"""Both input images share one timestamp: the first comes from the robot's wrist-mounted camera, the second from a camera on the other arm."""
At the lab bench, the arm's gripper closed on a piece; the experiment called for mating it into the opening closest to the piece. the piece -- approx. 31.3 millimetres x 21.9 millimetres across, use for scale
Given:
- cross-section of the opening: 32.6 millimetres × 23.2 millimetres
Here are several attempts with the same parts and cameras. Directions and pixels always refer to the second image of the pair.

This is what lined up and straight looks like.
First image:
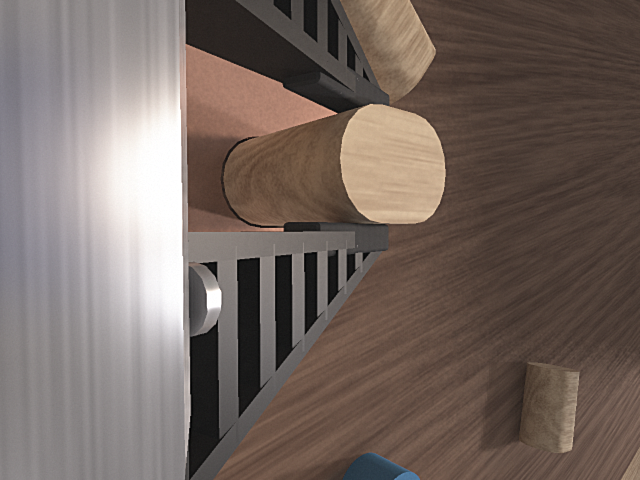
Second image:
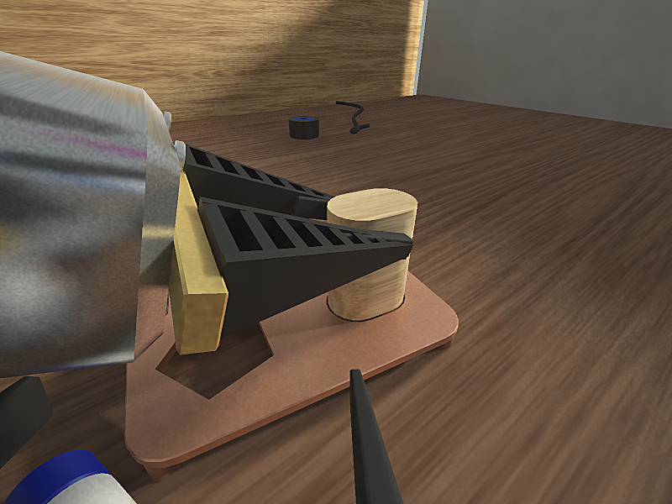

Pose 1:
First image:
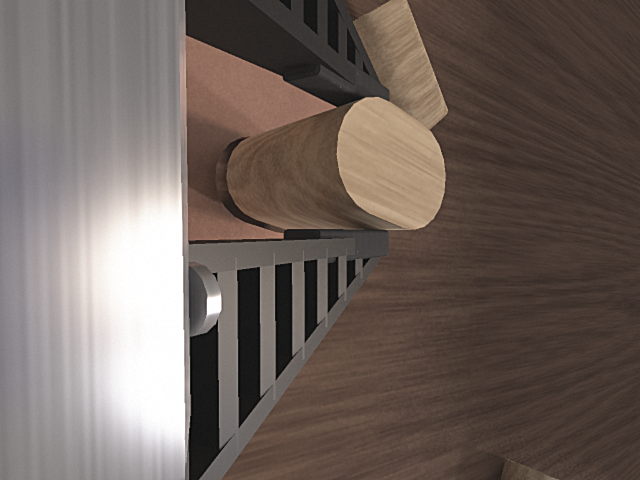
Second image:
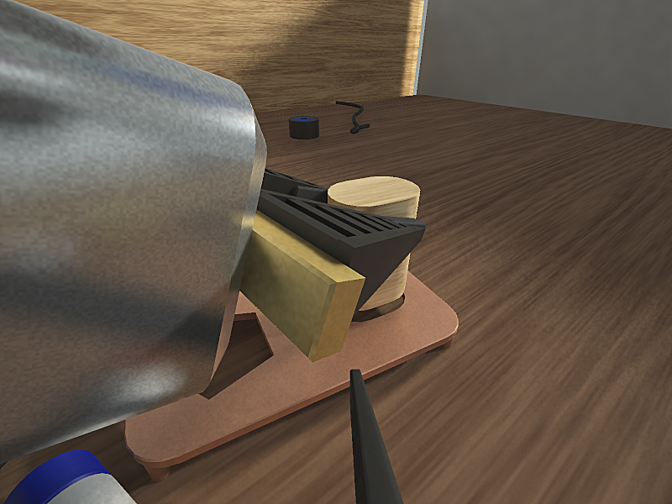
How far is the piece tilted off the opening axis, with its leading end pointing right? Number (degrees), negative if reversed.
0

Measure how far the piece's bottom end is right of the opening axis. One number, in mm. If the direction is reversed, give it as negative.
0

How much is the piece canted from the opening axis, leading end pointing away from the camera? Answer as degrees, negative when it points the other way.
0

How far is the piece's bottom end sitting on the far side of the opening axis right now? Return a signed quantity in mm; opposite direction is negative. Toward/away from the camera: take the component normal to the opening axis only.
0

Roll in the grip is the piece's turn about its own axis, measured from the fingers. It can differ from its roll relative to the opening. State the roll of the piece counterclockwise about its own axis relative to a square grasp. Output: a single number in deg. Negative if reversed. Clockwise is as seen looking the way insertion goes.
-15

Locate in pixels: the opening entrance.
[365, 297]

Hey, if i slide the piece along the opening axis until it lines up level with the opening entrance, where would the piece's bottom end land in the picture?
[365, 297]

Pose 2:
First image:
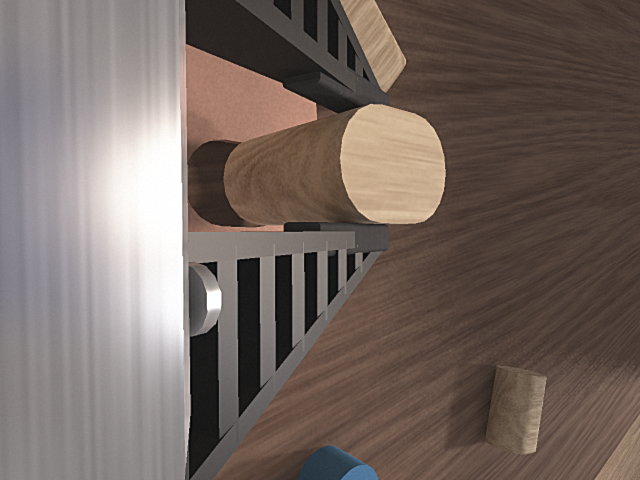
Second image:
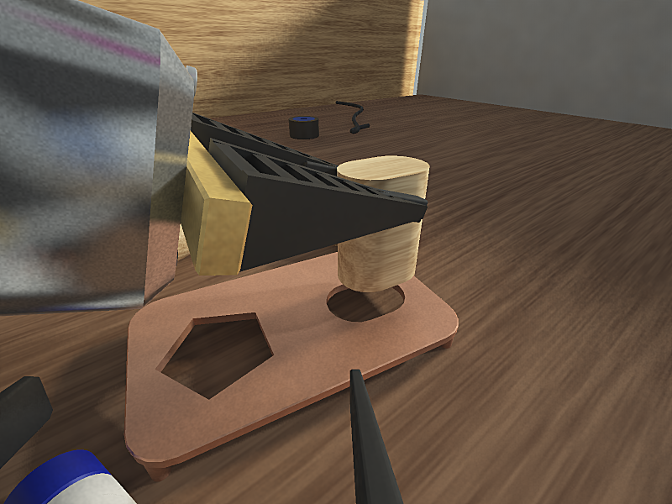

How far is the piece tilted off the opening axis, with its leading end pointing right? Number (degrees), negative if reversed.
+1

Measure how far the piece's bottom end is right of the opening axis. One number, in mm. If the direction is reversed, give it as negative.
+3

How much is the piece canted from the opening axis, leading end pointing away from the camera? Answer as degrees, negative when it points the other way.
-1

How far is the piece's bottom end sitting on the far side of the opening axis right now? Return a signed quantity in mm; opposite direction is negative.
+3

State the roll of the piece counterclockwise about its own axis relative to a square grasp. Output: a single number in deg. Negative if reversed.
0

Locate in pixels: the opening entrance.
[365, 297]

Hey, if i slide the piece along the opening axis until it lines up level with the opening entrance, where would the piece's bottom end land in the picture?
[374, 294]

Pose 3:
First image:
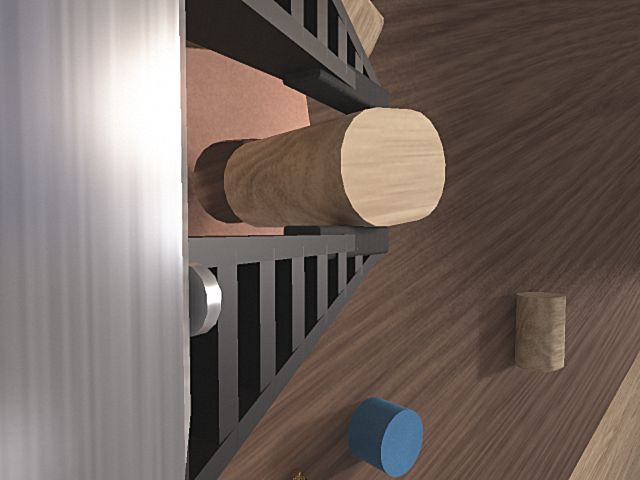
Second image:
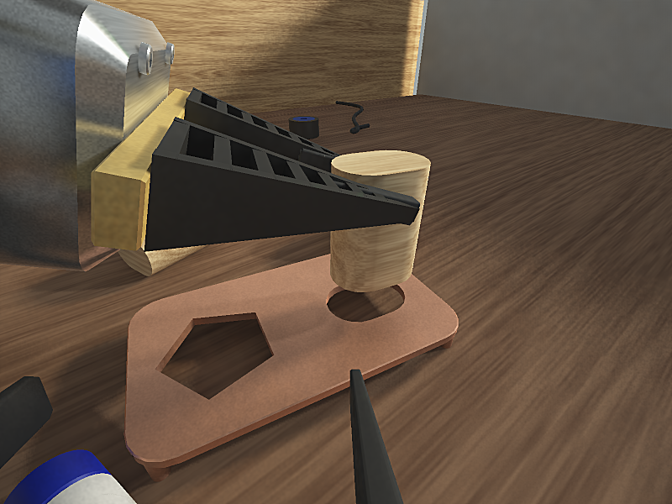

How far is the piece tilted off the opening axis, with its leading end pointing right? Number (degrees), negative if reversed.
-1

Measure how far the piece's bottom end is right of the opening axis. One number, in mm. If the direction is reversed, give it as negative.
+1

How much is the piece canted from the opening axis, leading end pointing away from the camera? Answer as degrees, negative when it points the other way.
0

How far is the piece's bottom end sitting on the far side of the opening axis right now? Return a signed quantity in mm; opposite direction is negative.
-2

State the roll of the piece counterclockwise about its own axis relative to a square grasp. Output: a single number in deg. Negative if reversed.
+8

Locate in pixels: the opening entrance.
[365, 297]

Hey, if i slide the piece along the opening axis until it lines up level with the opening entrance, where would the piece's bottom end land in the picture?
[368, 300]

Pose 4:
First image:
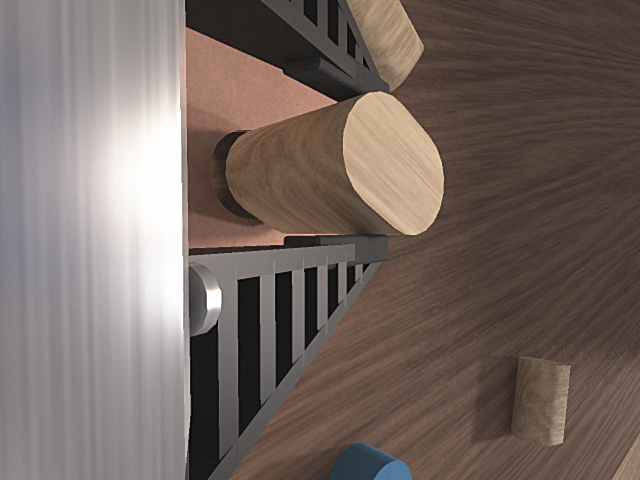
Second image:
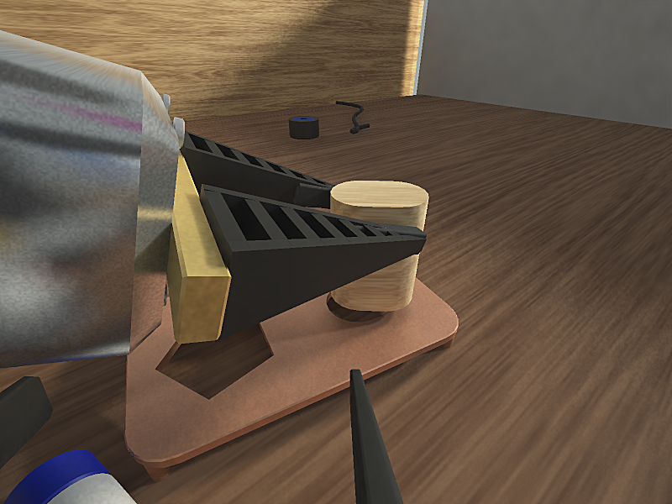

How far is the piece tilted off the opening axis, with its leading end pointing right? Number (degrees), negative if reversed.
0

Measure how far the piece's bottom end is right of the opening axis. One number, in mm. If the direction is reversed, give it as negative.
+2

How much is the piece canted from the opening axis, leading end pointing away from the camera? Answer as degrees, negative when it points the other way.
0

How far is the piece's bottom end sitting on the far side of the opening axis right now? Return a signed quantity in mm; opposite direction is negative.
-2

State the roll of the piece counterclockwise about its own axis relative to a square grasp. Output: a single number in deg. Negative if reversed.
-29

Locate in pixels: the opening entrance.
[365, 297]

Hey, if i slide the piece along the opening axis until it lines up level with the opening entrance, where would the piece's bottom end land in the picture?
[370, 300]

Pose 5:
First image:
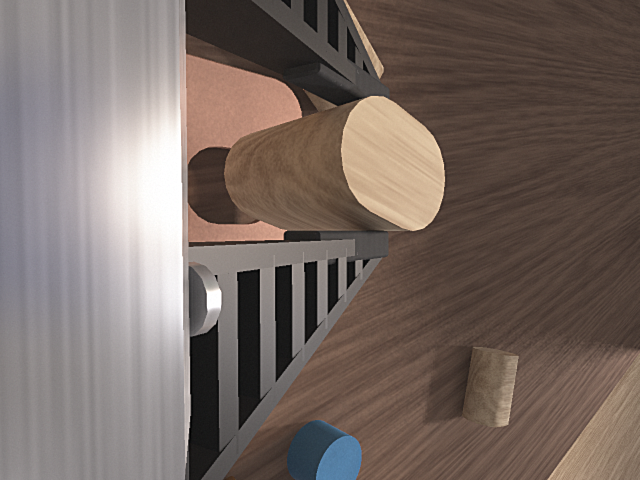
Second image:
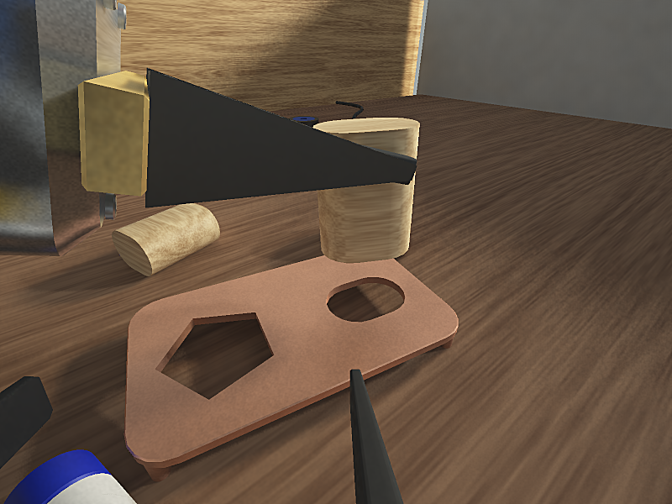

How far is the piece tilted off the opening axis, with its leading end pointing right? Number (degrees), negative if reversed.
+3

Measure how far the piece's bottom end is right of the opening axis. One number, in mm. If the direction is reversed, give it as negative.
-2

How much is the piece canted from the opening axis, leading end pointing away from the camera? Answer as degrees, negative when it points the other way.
-1

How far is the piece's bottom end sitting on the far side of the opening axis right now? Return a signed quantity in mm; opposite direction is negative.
-1

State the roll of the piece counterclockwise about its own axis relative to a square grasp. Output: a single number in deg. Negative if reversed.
-18

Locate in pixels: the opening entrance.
[365, 297]

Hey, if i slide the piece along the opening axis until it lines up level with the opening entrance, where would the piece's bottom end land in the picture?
[361, 298]
